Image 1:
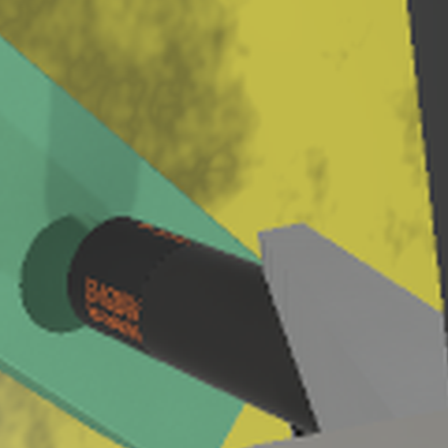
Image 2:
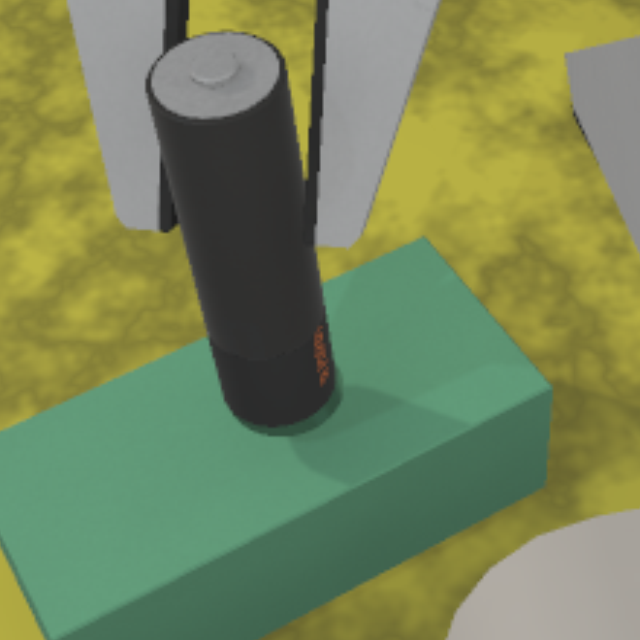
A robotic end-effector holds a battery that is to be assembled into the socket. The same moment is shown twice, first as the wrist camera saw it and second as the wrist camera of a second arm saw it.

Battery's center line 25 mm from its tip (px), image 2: (250, 244)
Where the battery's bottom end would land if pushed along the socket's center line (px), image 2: (282, 406)
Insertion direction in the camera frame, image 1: [-0.57, -0.19, 0.80]
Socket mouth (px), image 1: (70, 274)
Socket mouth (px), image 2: (284, 388)
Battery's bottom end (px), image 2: (279, 382)
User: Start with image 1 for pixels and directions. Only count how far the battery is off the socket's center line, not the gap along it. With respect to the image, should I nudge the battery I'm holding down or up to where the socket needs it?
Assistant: down
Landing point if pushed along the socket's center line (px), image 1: (87, 264)
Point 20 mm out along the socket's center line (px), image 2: (270, 285)
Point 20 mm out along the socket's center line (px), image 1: (175, 314)
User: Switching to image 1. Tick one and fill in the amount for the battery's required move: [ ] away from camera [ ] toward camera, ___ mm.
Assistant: Toward camera, 2 mm
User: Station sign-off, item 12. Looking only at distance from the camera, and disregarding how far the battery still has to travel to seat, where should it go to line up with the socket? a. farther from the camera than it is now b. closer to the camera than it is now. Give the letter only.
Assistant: b
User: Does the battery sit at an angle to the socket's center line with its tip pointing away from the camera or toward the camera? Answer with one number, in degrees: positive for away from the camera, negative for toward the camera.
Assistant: -1
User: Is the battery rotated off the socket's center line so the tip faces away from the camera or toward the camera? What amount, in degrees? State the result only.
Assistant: Toward, 1 degree
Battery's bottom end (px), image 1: (112, 273)
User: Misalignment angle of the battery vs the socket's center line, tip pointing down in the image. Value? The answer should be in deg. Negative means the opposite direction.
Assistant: -2
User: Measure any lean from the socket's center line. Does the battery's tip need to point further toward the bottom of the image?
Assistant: Yes
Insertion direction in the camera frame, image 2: [0.05, 0.67, 0.74]
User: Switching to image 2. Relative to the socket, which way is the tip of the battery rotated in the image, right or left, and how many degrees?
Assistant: Right, 2 degrees
